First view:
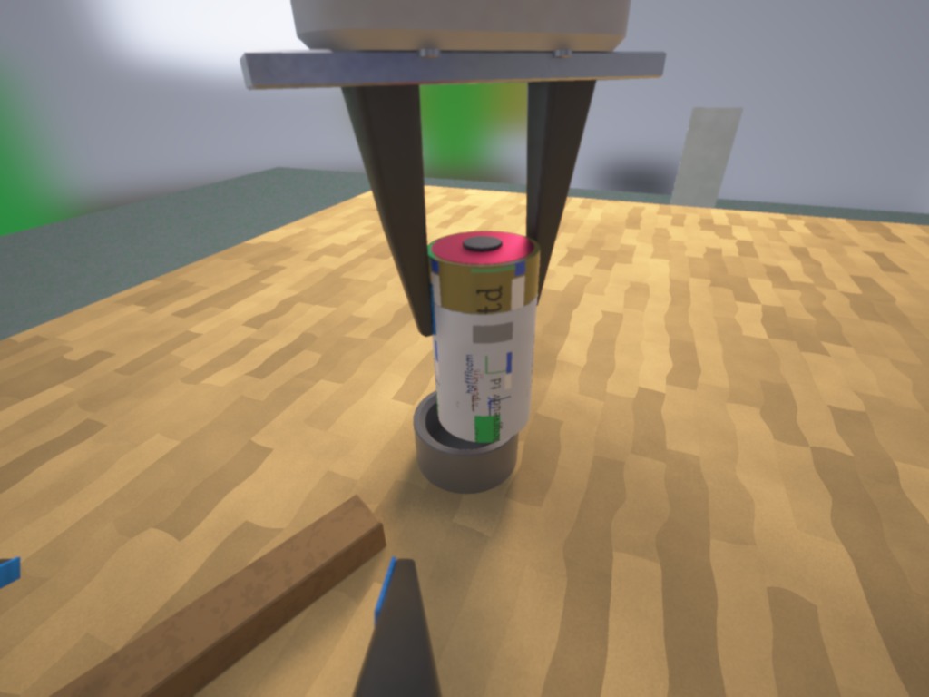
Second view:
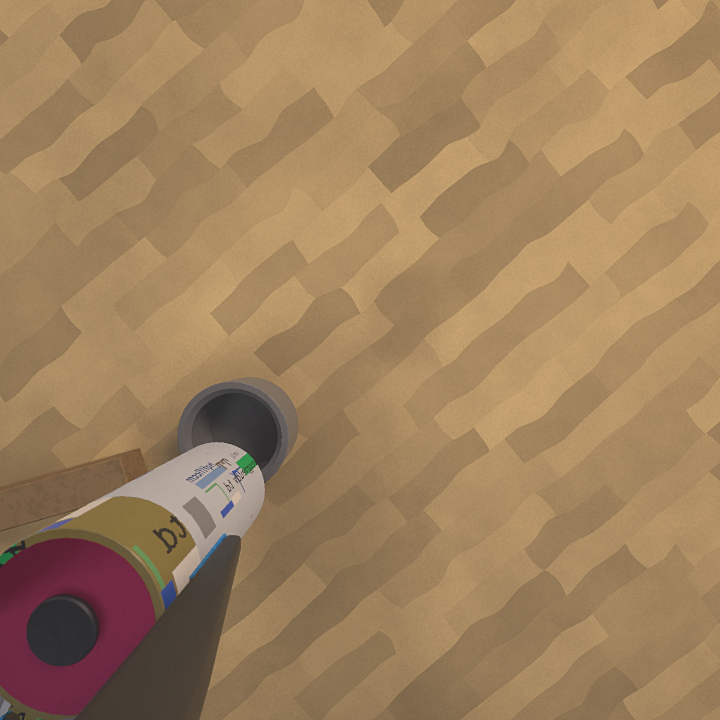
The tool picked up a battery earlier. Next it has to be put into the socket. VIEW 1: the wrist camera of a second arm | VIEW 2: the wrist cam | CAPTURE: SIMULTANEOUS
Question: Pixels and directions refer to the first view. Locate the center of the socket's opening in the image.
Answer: (466, 415)

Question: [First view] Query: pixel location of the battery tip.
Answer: (483, 410)

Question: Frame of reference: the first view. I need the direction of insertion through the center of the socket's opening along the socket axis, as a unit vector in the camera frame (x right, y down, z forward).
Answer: [0.01, 0.85, 0.53]

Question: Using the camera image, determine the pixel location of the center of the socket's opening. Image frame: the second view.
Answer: (232, 437)

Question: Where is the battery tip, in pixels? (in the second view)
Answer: (217, 489)

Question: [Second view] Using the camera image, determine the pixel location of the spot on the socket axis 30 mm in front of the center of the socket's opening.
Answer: (195, 463)

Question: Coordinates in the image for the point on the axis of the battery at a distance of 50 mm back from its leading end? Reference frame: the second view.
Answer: (113, 584)

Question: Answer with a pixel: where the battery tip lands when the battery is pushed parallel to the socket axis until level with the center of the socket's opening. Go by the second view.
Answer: (232, 475)

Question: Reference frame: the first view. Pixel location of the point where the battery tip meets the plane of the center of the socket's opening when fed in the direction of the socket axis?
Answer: (483, 438)

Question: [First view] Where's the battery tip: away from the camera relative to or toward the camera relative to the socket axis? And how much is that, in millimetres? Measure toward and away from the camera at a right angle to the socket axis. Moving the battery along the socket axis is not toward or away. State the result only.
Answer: toward, 13.1 mm

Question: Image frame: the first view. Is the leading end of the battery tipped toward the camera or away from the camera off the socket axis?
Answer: toward

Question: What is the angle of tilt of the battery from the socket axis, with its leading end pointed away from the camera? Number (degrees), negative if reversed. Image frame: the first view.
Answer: -2

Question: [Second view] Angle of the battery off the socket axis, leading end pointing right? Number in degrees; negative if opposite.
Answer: 0
